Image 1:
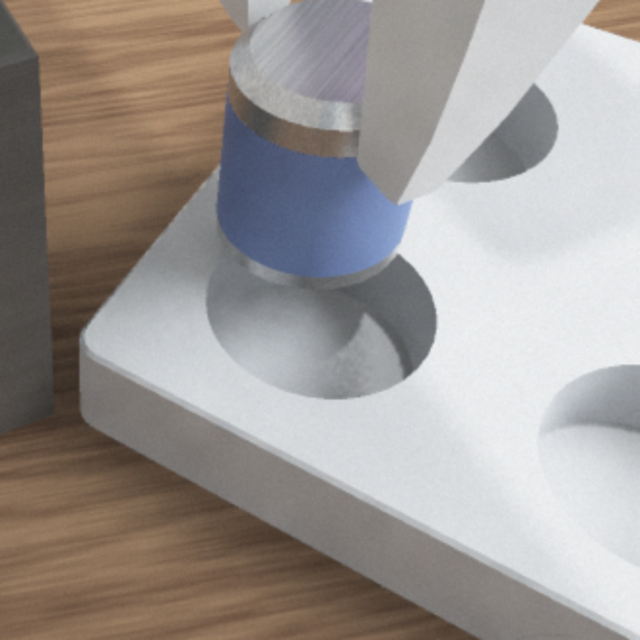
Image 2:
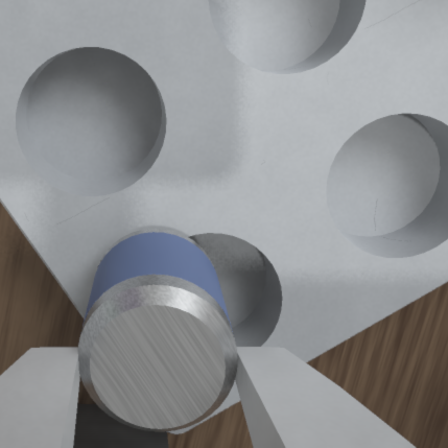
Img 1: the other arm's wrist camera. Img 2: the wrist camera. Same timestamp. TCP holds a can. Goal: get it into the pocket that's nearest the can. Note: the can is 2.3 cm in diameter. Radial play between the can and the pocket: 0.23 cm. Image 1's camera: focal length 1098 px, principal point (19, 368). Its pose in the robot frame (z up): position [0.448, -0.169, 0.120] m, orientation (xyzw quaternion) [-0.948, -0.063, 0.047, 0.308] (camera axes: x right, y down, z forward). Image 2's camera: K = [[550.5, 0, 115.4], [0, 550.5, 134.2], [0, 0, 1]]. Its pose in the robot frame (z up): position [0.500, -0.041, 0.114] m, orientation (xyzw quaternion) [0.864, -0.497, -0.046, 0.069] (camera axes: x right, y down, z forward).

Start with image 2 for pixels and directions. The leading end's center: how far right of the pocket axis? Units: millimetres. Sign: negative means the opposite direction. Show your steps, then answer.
Leading end at (155, 282), pocket at (210, 301)
Gap along the axis ≈ 0.7 mm
Pushed straight in, it lands at (155, 281)
Its miss has a component of 48.3 px left
Scale that way ≈ 5.24 px/mm
Offset = 48.3 / 5.24 = 9.2 mm
Final answer: -9.2

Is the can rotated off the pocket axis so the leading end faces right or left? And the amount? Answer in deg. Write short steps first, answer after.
Leading end at (155, 282)
20 mm back along its center line: (156, 338)
If it were straight, that would be at (163, 338)
The difference has a component of 7.0 px left
At about 6.49 px/mm, that's 7.0 / 6.49 = 1.1 mm
Its back end leans asin(1.1 / 20) = 3° that way, so its leading end points right
Final answer: 3° right

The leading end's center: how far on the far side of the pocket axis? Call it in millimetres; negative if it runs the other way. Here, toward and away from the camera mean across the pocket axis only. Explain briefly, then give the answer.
Image 2: leading end at (155, 282), pocket at (210, 301)
Image 1: leading end at (305, 234), pocket at (319, 306)
Let g be the gap along the axis, d the offset away from image 2's camera, and s the offset to the right in image 2
s ≈ -9.2 mm
In image 2 it looks -6.2 mm out along the axis: 0.46 g + 0.88 d + 0.08 s = -6.2
In image 1 it looks 8.4 mm out along the axis: 0.65 g - 0.63 d - 0.42 s = 8.4
Solving: g = 0.6 mm, d = -6.5 mm
Final answer: -6.5
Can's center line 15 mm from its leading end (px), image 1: (322, 141)
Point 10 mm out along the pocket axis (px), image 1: (334, 250)
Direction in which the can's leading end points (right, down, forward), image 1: [0.07, 0.63, 0.77]
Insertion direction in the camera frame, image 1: [0.05, 0.59, 0.81]
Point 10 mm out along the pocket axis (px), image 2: (219, 328)
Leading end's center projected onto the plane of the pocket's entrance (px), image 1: (305, 237)

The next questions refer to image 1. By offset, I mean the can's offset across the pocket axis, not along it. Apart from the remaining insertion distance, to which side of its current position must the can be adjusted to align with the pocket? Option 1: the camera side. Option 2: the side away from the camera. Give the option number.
1

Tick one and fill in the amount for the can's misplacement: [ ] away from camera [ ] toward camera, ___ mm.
Away from camera, 10.7 mm
